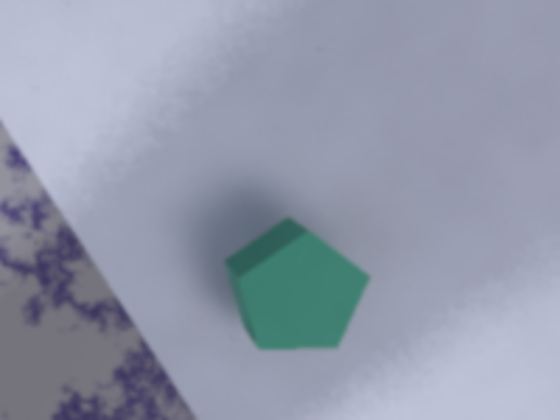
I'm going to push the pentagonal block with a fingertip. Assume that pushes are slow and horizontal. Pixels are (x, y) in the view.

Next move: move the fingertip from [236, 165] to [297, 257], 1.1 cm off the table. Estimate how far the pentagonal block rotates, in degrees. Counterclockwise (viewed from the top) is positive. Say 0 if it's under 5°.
-22
